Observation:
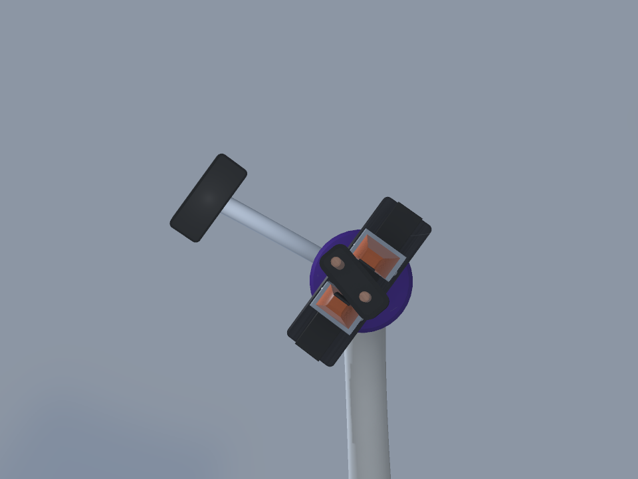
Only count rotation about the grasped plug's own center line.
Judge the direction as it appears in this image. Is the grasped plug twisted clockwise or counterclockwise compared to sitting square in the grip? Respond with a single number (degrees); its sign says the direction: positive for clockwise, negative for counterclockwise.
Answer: 14
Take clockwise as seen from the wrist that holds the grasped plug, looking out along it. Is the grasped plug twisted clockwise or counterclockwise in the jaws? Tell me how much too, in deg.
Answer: 14° counterclockwise
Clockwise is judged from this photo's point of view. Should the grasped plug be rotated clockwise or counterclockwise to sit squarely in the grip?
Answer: counterclockwise
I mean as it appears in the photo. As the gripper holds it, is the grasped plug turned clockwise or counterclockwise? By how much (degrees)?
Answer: 14° clockwise
